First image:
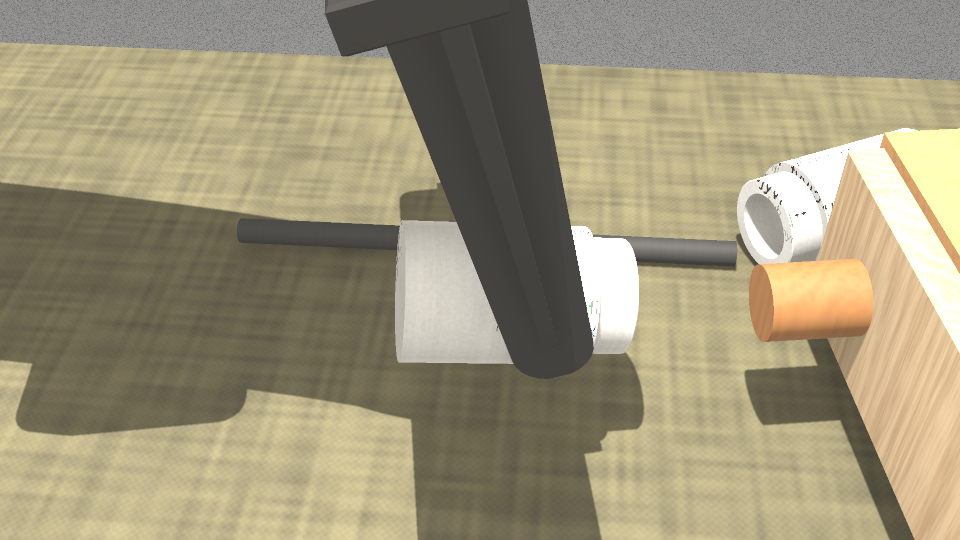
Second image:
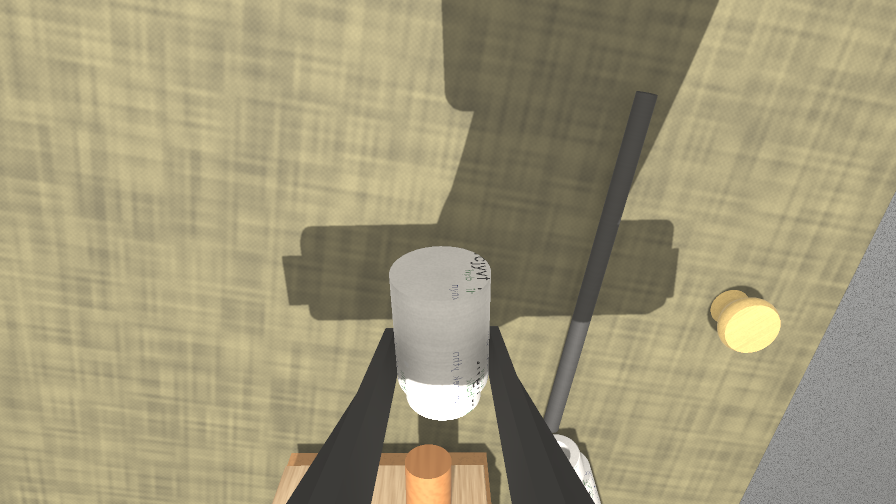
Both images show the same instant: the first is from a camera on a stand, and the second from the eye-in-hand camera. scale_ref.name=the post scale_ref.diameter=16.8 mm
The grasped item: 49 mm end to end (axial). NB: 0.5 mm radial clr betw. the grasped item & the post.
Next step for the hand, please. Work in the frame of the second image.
Swing the grasped item's tail end 8° away from the viewer, pivoting on its leading end. Move the grasped item 5 mm to the left and 1 mm toward the viewer. Then push it straight on.
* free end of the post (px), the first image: (760, 303)
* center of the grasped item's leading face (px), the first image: (622, 296)
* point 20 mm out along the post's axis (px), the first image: (669, 308)
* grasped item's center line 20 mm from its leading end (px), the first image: (532, 294)
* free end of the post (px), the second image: (428, 461)
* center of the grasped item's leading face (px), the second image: (443, 392)
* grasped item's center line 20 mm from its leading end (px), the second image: (442, 346)
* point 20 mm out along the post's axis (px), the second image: (427, 416)
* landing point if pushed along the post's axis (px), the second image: (443, 459)
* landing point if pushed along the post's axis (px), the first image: (753, 288)

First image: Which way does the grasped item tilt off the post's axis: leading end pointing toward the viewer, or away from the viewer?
away

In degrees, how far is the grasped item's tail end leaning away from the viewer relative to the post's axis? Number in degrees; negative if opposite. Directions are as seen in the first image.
-6
